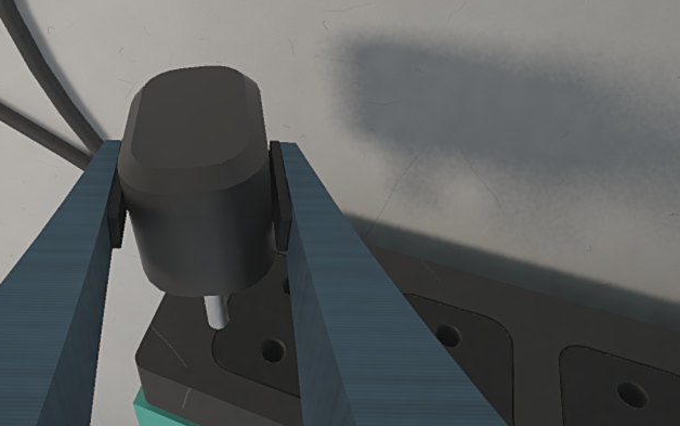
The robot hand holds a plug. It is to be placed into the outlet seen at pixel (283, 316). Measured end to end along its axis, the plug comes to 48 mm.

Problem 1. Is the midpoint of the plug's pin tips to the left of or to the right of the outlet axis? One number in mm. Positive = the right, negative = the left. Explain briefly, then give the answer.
Tip at (218, 286), outlet at (283, 316)
Gap along the axis ≈ 18.8 mm
Pushed straight in, it lands at (219, 327)
Its miss has a component of 63.3 px to the left
Scale that way ≈ 3.99 px/mm
Offset = 63.3 / 3.99 = 15.9 mm
Answer: -15.9
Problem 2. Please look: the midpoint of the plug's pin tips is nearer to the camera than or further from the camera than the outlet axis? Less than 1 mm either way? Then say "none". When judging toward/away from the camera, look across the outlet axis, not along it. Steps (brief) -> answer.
Tip at (218, 286), outlet at (283, 316)
Gap along the axis ≈ 18.8 mm
Pushed straight in, it lands at (219, 327)
Its miss has a component of 16.8 px nearer to the camera
Scale that way ≈ 3.68 px/mm
Offset = 16.8 / 3.68 = 4.6 mm
Answer: nearer
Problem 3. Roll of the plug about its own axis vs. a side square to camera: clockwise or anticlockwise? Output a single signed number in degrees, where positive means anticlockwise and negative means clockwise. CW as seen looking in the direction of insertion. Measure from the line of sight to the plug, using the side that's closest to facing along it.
-6
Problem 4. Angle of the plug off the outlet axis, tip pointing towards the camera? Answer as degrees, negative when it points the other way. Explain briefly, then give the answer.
Tip at (218, 286)
30 mm back along its center line: (203, 185)
If it were straight, that would be at (216, 201)
The difference has a component of 16.7 px further from the camera
At about 3.93 px/mm, that's 16.7 / 3.93 = 4.2 mm
Its back end leans asin(4.2 / 30) = 8° that way, so its tip points nearer to the camera
Answer: 8
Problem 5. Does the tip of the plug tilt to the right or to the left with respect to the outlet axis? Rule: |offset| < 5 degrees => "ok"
right
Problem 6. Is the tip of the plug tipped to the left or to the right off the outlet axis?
right
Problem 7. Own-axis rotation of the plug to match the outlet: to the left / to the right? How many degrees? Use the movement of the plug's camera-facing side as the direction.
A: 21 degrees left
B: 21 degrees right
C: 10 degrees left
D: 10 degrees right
A
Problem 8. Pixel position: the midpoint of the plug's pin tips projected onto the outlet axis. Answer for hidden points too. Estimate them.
(288, 275)
